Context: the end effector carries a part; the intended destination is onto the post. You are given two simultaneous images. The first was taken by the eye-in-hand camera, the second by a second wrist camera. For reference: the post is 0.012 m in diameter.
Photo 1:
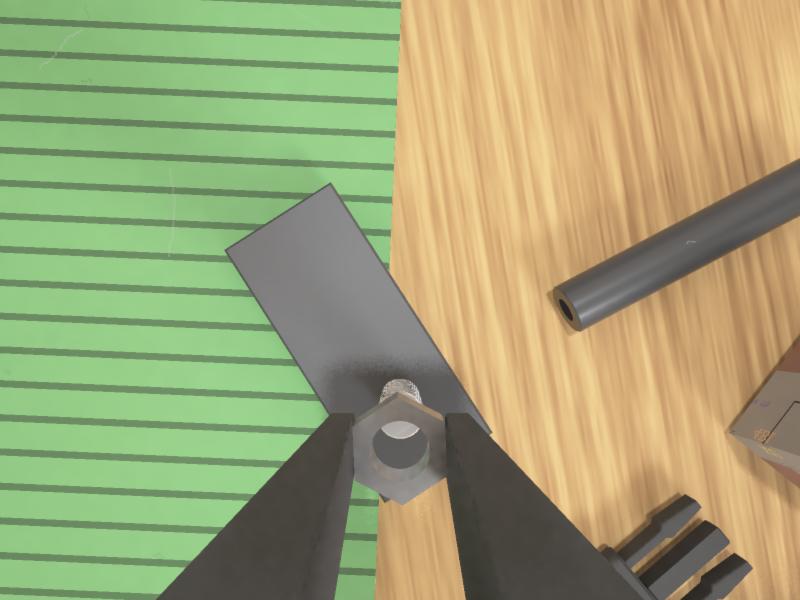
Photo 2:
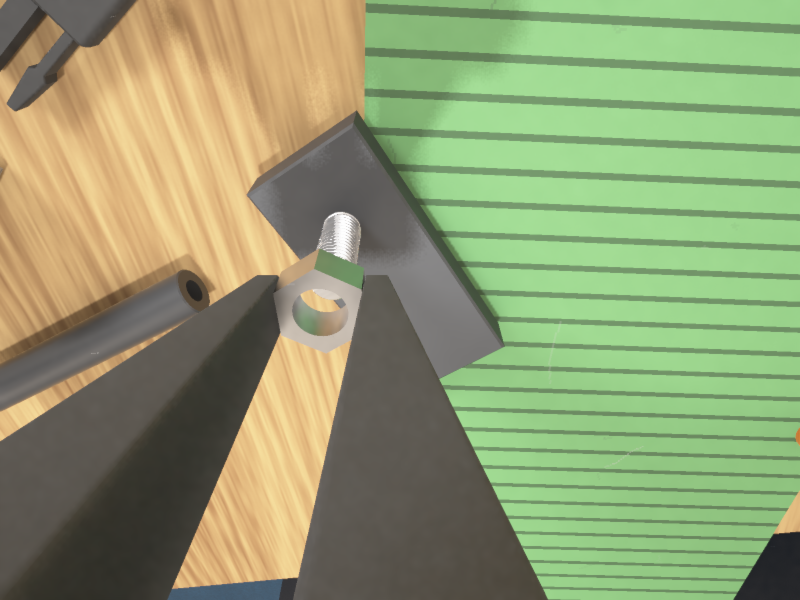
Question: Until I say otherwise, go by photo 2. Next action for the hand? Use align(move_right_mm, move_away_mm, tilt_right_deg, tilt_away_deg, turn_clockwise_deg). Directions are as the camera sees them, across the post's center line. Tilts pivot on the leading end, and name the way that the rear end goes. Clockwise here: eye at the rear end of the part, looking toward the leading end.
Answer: align(0.9, 3.9, 0, 0, 0)
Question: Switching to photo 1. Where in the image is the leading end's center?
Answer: [399, 441]
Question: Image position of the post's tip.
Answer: [400, 415]
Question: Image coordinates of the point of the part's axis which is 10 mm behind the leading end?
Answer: [399, 451]
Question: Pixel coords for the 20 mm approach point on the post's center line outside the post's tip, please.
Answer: [400, 430]
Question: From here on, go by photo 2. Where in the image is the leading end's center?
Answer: [325, 289]
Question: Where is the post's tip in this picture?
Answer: [331, 281]
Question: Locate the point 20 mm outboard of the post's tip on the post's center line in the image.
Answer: [321, 325]
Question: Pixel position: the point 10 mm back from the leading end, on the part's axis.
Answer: [320, 312]
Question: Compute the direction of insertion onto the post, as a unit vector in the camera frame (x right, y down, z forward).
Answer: [0.00, -0.52, 0.85]
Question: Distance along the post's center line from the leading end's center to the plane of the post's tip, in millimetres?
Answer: 11.0 mm
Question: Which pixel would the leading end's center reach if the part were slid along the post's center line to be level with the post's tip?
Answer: [330, 267]
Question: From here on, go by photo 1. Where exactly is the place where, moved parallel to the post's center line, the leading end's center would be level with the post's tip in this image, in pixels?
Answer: [399, 431]
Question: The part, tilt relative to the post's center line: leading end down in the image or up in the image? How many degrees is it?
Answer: 0°
